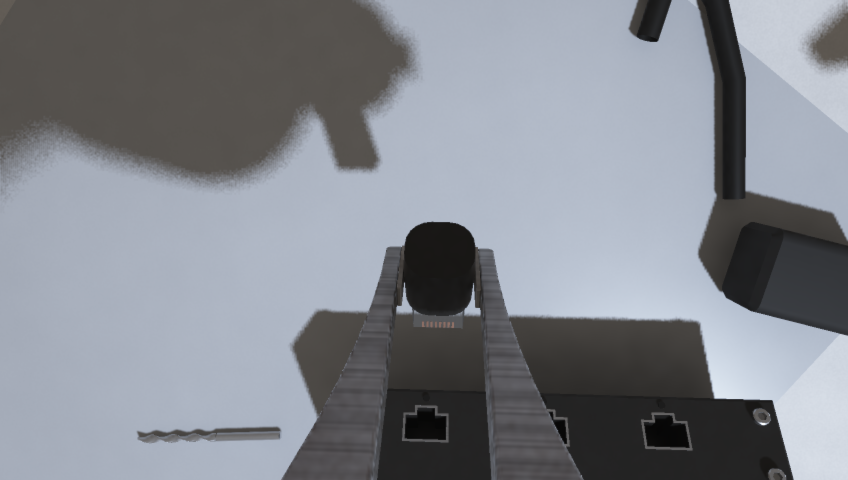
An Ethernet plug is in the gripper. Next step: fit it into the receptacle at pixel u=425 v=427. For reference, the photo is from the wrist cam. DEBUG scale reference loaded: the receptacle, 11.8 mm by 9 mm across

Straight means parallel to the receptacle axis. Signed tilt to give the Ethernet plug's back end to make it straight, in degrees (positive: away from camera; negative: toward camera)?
+2°
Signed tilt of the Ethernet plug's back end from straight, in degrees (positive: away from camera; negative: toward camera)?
-2°
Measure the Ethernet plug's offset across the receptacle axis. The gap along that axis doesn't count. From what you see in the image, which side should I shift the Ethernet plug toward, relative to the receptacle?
The left
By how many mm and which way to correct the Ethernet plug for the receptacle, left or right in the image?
3.5 mm left
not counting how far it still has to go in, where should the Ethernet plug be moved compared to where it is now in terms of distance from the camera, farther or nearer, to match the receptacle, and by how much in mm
nearer, 15.6 mm
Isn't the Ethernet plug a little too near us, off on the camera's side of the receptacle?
No
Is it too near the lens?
No
